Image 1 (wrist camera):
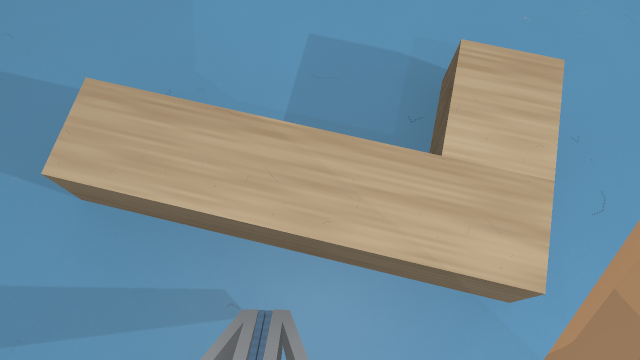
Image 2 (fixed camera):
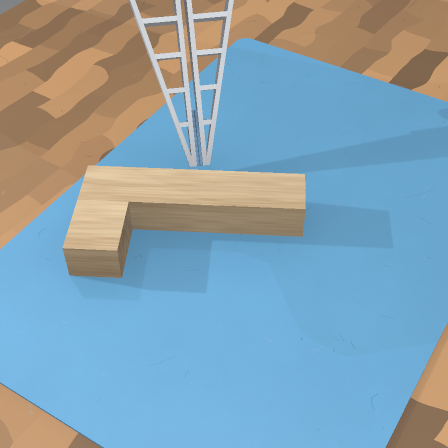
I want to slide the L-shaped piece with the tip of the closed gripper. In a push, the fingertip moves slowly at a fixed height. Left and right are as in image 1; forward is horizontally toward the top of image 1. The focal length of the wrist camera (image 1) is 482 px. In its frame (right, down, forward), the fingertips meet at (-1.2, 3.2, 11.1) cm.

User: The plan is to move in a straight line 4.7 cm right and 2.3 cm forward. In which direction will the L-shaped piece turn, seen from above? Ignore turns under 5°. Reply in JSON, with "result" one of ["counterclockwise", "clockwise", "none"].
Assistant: {"result": "counterclockwise"}

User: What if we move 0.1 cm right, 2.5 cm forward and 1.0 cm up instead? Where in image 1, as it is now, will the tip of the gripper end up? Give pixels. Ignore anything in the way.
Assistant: (271, 204)

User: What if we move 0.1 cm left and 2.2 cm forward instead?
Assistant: (265, 226)
